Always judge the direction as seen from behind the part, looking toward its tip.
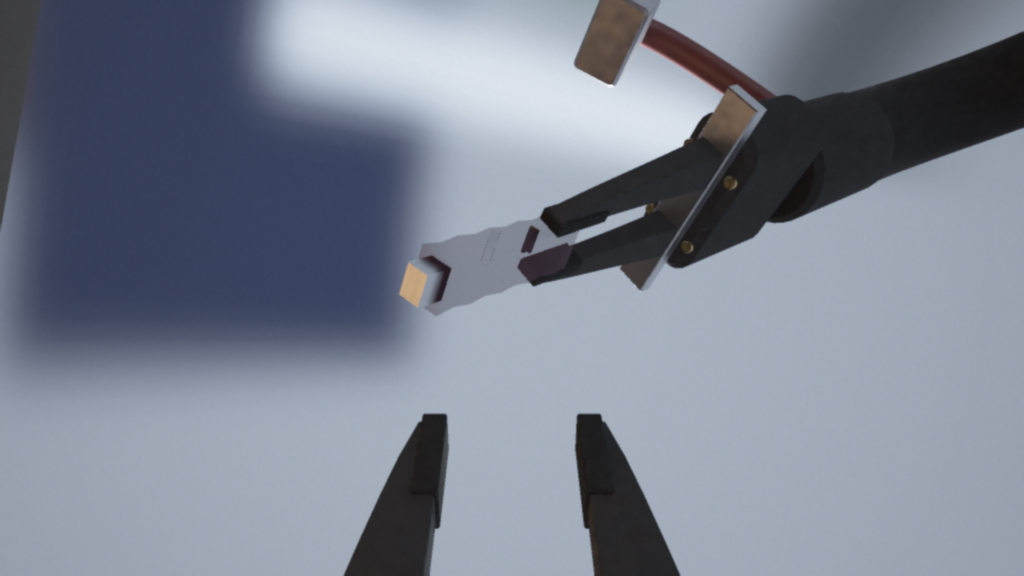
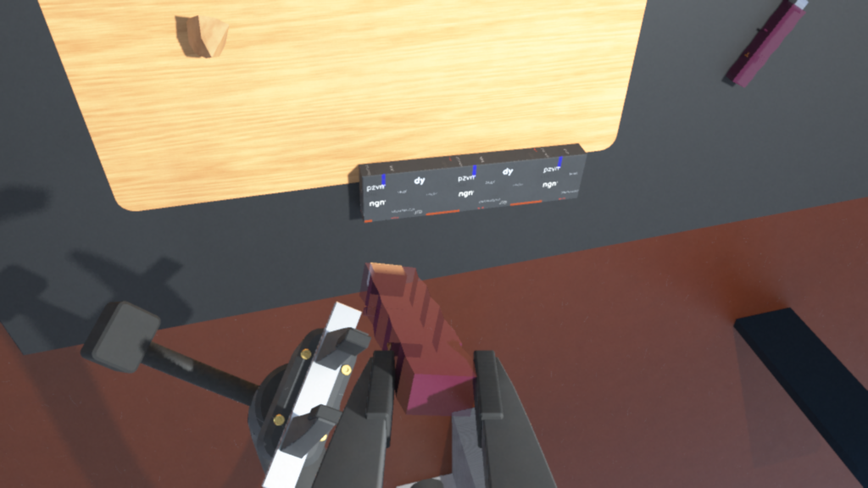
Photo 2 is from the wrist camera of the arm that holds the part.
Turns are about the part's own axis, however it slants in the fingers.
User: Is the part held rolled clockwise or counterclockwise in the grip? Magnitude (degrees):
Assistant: Clockwise, 11.6°
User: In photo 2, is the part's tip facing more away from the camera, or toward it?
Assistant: Away
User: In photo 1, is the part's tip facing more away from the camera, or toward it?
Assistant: Toward
